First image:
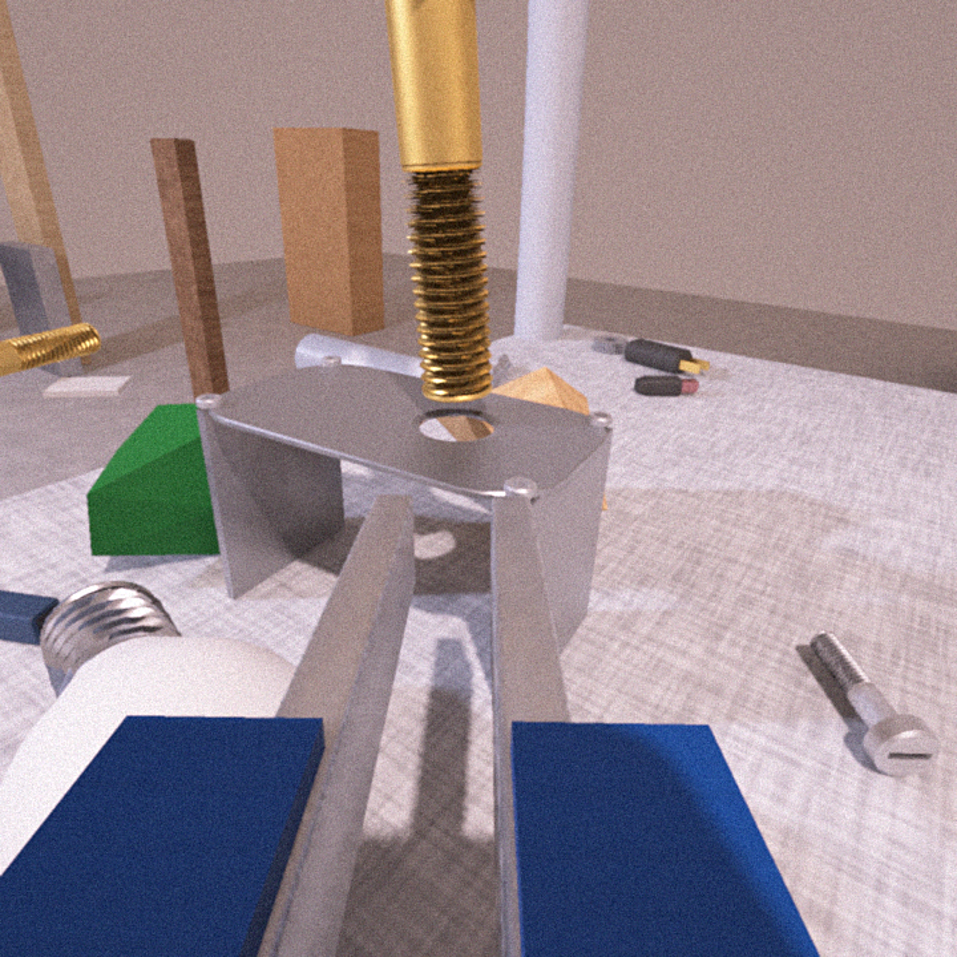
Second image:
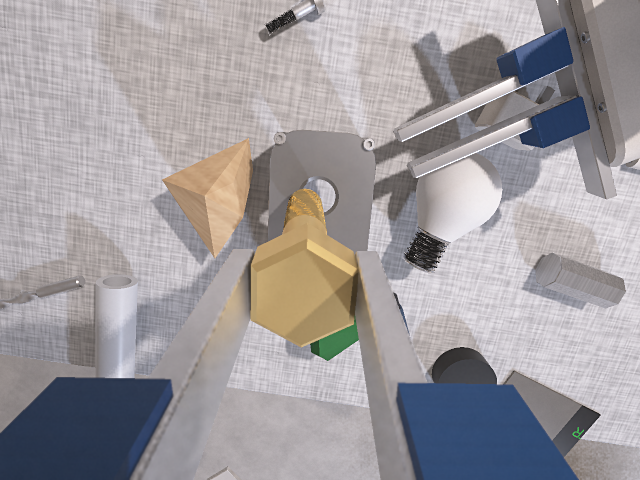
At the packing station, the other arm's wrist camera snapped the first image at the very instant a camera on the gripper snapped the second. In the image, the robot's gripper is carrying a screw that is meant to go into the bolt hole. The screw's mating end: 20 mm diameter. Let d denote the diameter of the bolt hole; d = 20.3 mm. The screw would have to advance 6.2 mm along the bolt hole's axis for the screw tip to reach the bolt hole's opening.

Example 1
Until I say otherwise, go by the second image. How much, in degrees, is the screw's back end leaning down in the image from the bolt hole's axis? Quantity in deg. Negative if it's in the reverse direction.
5
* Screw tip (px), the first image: [457, 391]
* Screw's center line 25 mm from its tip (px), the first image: [451, 299]
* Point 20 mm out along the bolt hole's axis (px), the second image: [317, 202]
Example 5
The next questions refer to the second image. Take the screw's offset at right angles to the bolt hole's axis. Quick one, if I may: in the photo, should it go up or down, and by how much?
Up, 4 mm
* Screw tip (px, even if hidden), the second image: [305, 205]
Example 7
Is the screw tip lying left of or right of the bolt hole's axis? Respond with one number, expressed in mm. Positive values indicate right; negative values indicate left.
-8
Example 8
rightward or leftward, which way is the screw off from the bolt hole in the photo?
leftward
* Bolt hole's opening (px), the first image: [457, 423]
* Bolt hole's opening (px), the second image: [318, 196]
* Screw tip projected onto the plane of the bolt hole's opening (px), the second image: [305, 203]
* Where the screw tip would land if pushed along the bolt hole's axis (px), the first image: [457, 412]
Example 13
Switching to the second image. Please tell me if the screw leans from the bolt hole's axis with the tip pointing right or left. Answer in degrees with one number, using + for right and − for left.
-3
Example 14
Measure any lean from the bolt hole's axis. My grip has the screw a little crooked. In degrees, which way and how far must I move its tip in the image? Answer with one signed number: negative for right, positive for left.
-3°
